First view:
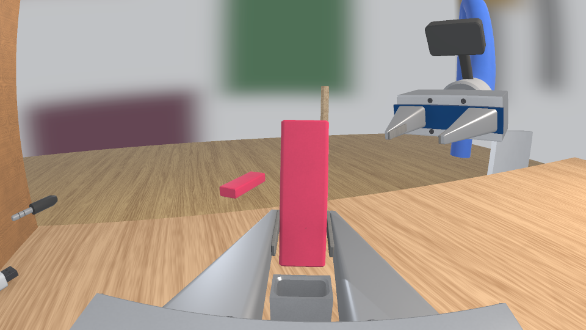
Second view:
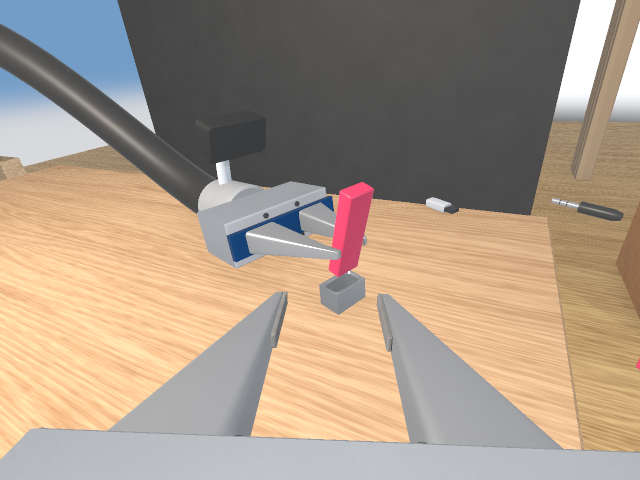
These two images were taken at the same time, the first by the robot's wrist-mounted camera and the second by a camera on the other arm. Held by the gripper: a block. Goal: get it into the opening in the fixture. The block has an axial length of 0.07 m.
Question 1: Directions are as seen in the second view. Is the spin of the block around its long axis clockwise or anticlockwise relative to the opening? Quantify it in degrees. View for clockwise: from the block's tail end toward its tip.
0°

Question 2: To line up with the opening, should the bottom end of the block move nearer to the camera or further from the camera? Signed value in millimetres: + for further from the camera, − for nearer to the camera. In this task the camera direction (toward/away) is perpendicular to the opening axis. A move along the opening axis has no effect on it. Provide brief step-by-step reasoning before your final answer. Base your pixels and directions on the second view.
The second view: tip at [343, 267], opening at [342, 281]
The first view: tip at [302, 263], opening at [301, 286]
Let g be the gap along the axis, d the offset away from the second view's camera, and s the offset to the right in the second view
s ≈ 1.1 mm
In the second view it looks 10.3 mm out along the axis: 0.82 g + 0.57 d = 10.3
In the first view it looks 11.6 mm out along the axis: 0.79 g - 0.44 d + 0.42 s = 11.6
Solving: g = 13.4 mm, d = -1.2 mm
Answer: 1.2

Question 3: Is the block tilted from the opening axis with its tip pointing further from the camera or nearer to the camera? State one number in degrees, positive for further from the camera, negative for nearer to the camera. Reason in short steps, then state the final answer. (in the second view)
Tip at [343, 267]
50 mm back along its center line: [352, 214]
If it were straight, that would be at [340, 208]
The difference has a component of 5.1 px nearer to the camera
At about 0.57 px/mm, that's 5.1 / 0.57 = 8.9 mm
Its tail end leans asin(8.9 / 50) = 10° that way, so its tip points further from the camera
Answer: 10
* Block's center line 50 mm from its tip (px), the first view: [304, 163]
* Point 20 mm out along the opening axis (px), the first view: [302, 253]
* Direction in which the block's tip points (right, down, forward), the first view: [-0.02, 1.00, 0.00]
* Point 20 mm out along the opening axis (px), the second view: [341, 259]
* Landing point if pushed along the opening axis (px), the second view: [343, 282]
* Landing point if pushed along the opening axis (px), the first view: [301, 284]

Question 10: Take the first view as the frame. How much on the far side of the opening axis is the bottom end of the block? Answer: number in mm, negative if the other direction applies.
1.6

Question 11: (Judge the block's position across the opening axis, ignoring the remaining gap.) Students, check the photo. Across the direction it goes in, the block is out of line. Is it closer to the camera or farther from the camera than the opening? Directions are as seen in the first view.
Farther
